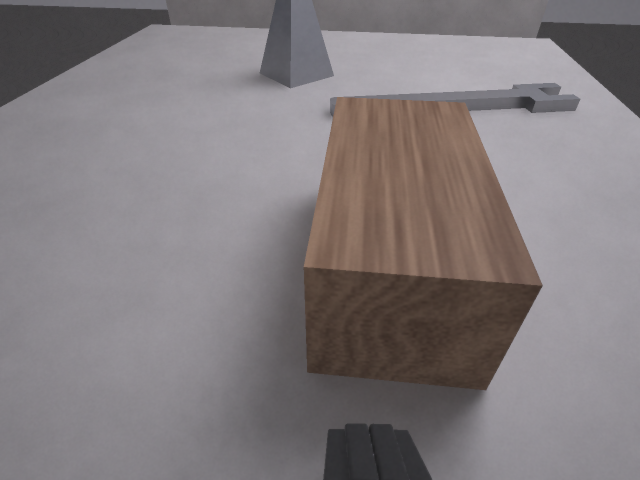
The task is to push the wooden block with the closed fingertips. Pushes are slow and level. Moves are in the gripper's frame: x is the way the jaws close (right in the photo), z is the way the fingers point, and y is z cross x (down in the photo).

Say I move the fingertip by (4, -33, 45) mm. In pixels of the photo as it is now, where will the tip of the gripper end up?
(368, 270)

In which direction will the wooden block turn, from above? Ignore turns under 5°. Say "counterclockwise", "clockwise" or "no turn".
no turn
